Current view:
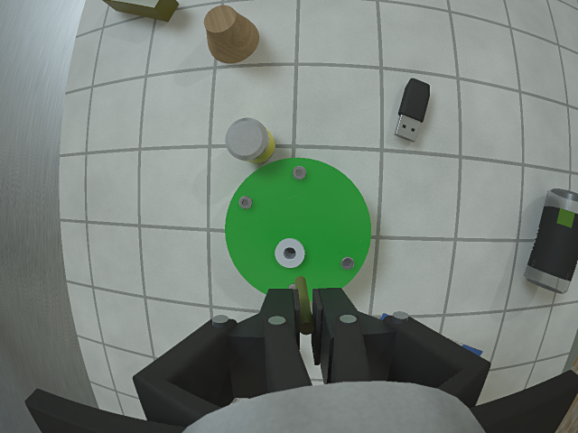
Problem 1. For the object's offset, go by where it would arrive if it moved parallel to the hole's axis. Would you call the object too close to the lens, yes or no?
No
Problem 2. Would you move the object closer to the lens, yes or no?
Yes
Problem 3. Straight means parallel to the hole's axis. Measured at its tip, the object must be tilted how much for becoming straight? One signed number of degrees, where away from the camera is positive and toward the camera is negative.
+3°
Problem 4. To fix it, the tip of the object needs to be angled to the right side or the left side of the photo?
It needs to be angled to the right side.
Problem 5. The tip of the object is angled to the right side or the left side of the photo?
It is angled to the left side.
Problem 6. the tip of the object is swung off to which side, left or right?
left
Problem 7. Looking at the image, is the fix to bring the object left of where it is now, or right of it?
The fix is to bring it left.
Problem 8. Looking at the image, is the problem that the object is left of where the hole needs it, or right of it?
It's right of it.
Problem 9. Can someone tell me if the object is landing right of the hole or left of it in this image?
It's landing right of it.
